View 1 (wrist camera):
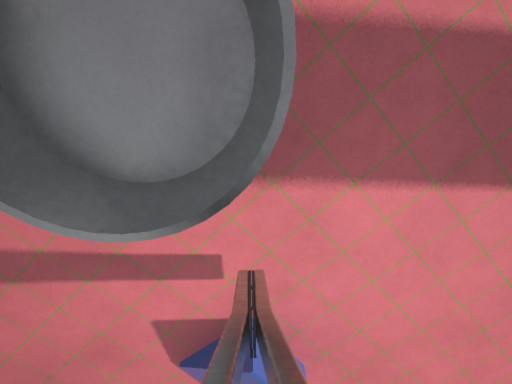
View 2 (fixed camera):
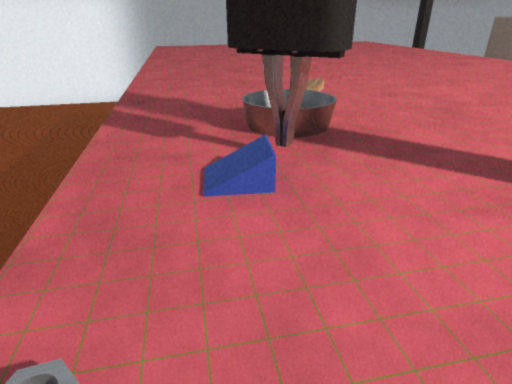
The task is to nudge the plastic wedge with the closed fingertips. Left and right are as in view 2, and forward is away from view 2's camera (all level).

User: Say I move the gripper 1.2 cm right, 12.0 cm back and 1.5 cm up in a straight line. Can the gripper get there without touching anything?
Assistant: Yes
